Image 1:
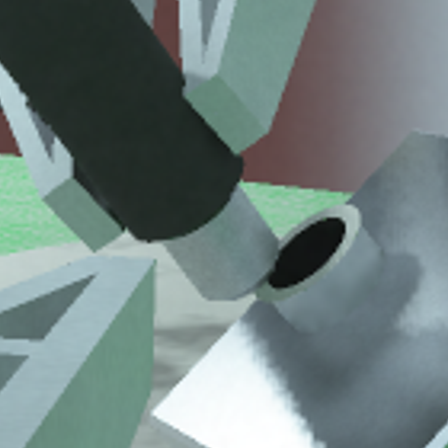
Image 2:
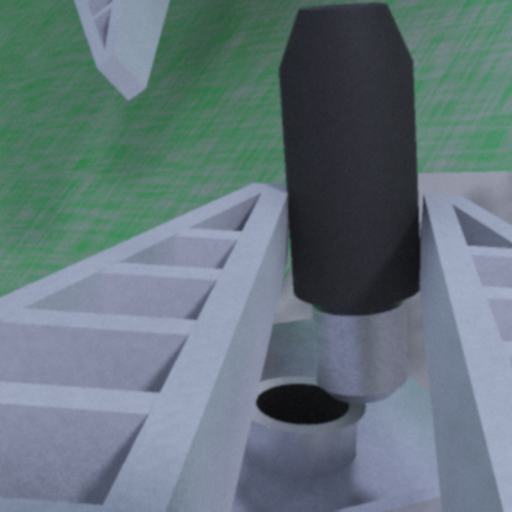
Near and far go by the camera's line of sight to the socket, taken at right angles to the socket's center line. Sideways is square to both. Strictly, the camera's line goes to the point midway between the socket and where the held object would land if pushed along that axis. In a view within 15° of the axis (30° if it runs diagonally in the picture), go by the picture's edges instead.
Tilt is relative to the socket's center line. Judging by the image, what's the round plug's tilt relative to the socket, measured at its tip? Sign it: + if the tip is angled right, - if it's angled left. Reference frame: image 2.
6°
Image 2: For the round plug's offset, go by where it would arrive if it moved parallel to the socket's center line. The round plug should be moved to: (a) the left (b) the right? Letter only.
a
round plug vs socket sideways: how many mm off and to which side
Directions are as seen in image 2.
7.7 mm, right
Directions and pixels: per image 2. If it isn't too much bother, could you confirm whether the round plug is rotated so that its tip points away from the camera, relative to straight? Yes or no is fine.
No
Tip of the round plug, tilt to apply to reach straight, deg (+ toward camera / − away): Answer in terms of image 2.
-3°
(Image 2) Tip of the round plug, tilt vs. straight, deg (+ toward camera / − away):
3°
